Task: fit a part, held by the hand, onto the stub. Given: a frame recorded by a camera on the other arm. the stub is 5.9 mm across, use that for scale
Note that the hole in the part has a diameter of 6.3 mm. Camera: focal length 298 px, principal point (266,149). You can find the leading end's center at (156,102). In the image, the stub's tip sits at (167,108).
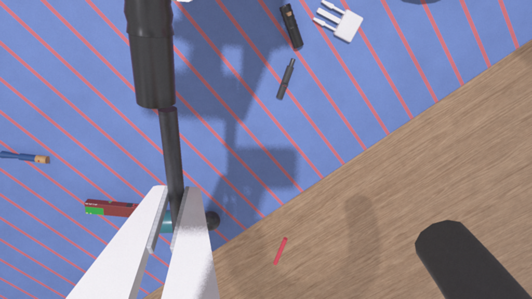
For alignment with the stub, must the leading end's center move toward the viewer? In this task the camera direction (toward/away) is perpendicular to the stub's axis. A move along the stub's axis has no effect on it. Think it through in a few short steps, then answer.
Leading end at (156,102), stub at (167,108)
Gap along the axis ≈ 5.1 mm
Pushed straight on, it lands at (158,119)
Its miss has a component of 9.5 px toward the viewer
Scale that way ≈ 1.28 px/mm
Offset = 9.5 / 1.28 = 7.4 mm
Answer: No
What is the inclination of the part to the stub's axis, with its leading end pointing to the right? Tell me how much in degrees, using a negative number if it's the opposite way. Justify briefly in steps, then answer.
Leading end at (156,102)
20 mm back along its center line: (150,26)
If it were straight, that would be at (147,26)
The difference has a component of 3.0 px to the right
At about 4.3 px/mm, that's 3.0 / 4.3 = 0.7 mm
Its tail end leans asin(0.7 / 20) = 2° that way, so its leading end points to the left
Answer: -2
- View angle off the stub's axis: 68 deg
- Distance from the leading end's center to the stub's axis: 7.9 mm
